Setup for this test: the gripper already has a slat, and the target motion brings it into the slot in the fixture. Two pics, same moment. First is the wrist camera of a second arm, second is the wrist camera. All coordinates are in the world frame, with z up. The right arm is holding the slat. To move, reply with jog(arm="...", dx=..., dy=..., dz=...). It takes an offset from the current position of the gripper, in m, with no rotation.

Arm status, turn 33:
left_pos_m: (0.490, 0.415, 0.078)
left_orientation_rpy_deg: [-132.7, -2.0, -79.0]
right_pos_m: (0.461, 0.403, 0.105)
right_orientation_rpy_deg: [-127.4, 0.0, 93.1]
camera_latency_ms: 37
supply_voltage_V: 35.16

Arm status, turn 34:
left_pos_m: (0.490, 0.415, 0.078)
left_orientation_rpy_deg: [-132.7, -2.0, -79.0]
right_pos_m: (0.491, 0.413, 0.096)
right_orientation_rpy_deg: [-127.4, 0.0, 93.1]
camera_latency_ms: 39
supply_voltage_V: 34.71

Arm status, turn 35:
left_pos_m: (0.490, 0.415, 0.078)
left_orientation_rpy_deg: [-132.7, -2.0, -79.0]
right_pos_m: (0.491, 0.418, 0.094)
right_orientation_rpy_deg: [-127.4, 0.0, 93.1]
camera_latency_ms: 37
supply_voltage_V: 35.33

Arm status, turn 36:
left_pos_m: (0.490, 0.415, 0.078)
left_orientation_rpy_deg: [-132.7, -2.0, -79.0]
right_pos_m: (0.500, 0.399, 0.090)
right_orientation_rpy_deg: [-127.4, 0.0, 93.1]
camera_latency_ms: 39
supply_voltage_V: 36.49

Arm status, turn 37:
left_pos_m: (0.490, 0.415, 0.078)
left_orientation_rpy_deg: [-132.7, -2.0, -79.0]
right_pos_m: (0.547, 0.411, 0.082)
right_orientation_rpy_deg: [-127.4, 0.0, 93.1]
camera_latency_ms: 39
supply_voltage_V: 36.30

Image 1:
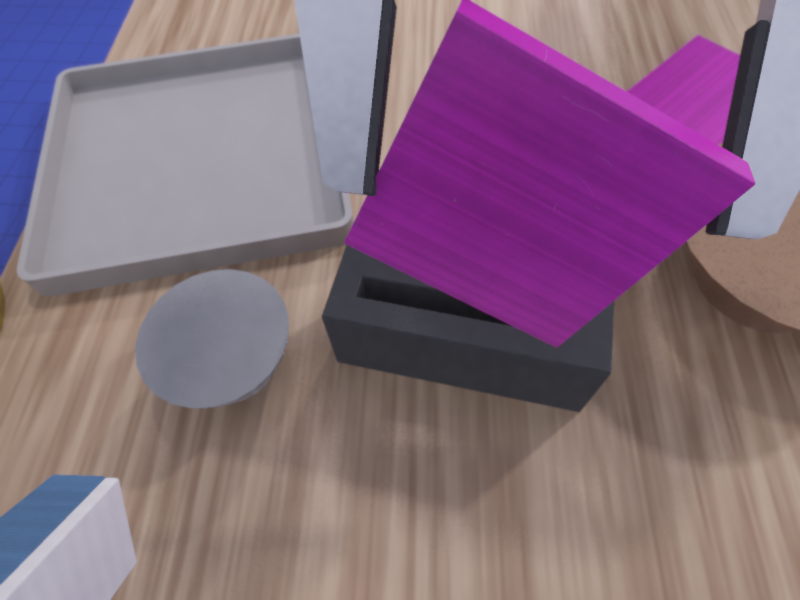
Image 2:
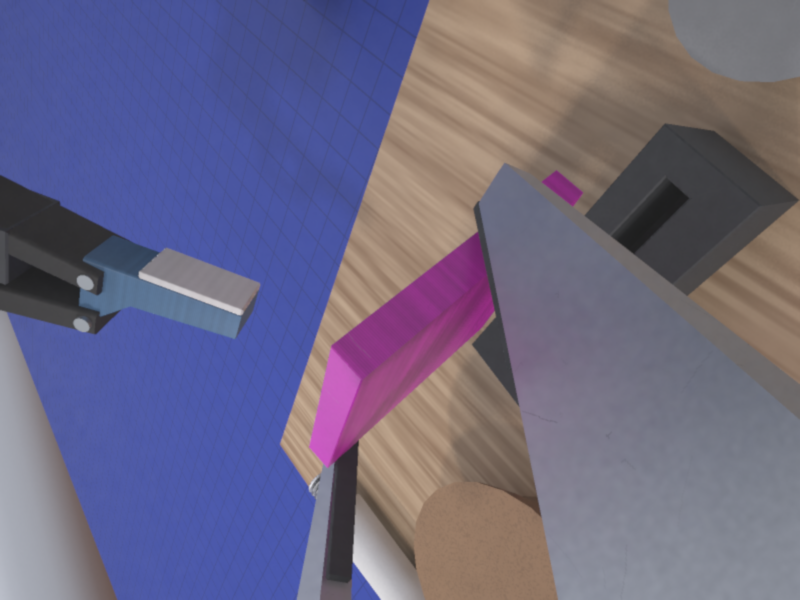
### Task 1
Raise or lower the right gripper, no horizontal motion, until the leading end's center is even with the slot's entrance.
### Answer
jog(arm="right", dx=0.000, dy=0.000, dz=-0.023)
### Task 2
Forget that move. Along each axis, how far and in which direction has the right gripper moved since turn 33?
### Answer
(0.086, 0.008, -0.023)
